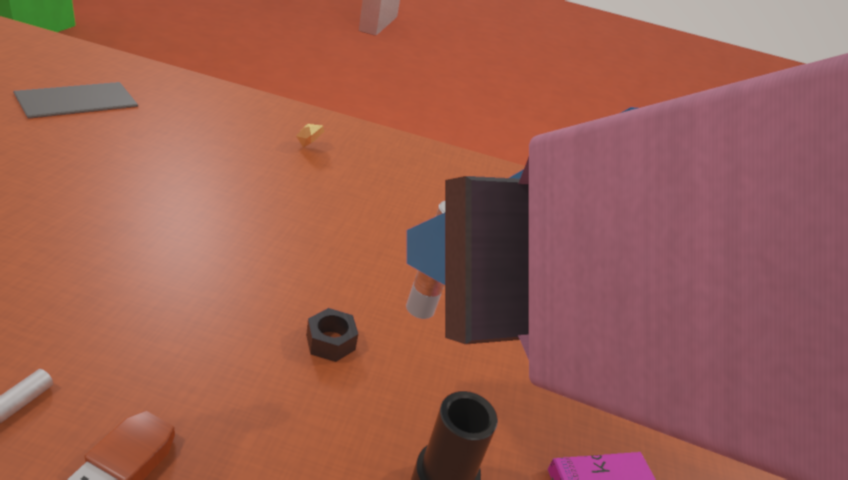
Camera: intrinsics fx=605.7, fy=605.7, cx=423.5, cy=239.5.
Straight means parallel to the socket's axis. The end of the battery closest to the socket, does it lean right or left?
It leans left.

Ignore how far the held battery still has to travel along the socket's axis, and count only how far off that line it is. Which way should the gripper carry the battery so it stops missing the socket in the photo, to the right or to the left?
It should carry it to the right.

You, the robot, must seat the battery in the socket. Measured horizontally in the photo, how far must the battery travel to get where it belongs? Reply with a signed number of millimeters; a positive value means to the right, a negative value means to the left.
+26 mm

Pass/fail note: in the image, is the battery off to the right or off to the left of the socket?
Off to the left

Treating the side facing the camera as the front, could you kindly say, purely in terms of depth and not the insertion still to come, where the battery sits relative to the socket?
Behind it

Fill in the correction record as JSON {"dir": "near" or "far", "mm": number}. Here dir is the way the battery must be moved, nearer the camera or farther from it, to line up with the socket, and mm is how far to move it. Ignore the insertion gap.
{"dir": "near", "mm": 35}
